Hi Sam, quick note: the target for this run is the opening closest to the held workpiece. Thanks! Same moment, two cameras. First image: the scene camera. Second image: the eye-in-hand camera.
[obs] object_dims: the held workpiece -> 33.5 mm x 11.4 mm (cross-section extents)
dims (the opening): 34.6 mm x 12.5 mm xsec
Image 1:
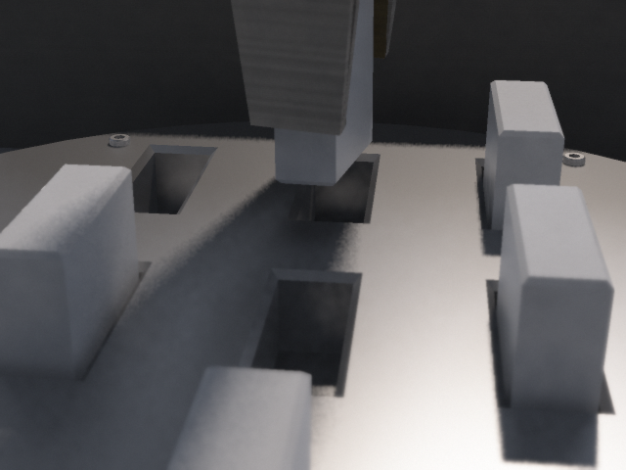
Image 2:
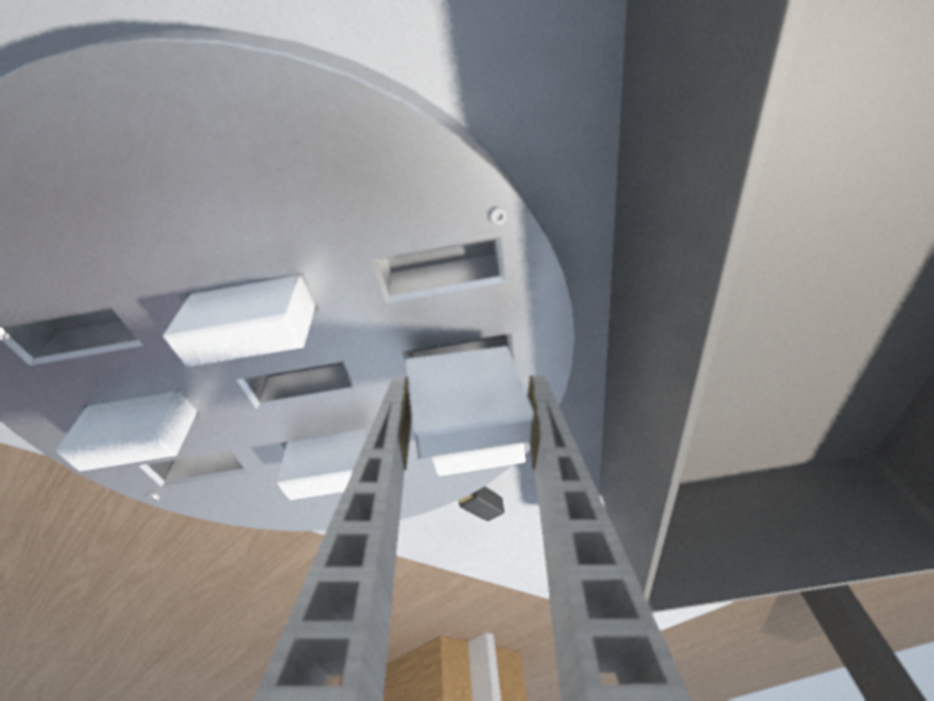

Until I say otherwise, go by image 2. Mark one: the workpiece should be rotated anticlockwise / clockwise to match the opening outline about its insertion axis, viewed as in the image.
anticlockwise
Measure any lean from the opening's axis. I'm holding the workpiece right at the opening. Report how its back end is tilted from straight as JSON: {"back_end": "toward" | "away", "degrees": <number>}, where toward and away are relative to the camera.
{"back_end": "toward", "degrees": 2}
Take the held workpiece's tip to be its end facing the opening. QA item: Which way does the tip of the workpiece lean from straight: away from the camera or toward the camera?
The tip leans 2° away from the camera.
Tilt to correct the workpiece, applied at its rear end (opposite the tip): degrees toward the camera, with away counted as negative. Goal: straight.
-2°
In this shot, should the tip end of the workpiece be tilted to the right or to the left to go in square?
It should be tilted to the right.
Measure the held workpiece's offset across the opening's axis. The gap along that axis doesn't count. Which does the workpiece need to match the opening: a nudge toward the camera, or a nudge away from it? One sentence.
It needs a nudge away from the camera.
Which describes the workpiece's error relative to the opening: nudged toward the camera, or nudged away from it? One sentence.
It's nudged toward the camera.
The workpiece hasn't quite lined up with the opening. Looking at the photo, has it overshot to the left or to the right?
It has overshot to the left.
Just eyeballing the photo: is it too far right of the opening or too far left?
It's too far left.
